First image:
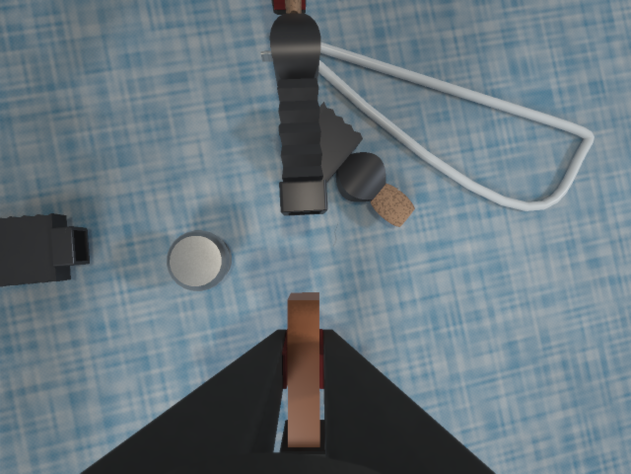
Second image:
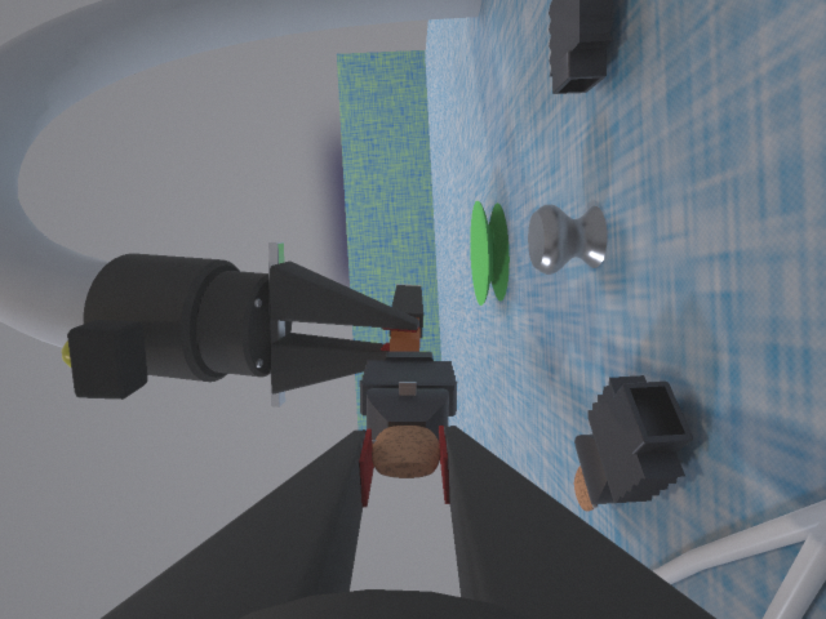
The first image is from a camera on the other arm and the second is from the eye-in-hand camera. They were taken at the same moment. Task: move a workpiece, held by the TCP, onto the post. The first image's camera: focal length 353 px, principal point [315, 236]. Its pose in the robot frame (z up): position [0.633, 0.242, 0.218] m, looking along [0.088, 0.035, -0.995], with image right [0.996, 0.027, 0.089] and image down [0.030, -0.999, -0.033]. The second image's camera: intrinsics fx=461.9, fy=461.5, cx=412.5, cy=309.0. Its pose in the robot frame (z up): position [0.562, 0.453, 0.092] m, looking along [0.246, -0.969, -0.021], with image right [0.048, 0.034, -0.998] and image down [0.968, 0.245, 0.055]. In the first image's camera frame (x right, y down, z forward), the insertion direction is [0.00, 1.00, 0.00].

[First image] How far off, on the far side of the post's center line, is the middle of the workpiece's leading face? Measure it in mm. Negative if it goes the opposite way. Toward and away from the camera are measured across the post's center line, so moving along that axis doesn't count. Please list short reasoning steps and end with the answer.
The first image: leading end at [304, 213], post at [304, 296]
The second image: leading end at [409, 368], post at [404, 348]
Let g be the gap along the axis, d the offset away from the first image's camera, and s the offset to the right in the first image
s ≈ 0.2 mm
In the first image it looks 29.5 mm out along the axis: 0.99 g + 0.17 d = 29.5
In the second image it looks 2.8 mm across the axis (right is positive): 1.0 d + 0.06 s = 2.8
Solving: g = 29.3 mm, d = 2.8 mm
Final answer: 2.8
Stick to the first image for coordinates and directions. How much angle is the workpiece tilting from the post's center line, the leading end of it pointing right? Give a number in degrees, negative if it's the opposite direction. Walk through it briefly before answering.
Leading end at [304, 213]
50 mm back along its center line: [297, 74]
If it were straight, that would be at [303, 74]
The difference has a component of 6.6 px left
At about 2.77 px/mm, that's 6.6 / 2.77 = 2.4 mm
Its tail end leans asin(2.4 / 50) = 3° that way, so its leading end points right
Final answer: 3
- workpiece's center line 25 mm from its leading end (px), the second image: [408, 386]
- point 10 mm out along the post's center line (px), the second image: [404, 354]
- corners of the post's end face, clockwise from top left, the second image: [390, 338], [420, 339], [419, 359], [389, 357]
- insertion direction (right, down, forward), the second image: [0.00, -0.21, 0.98]
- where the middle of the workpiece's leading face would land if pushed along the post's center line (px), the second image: [410, 349]
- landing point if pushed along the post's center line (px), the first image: [304, 294]
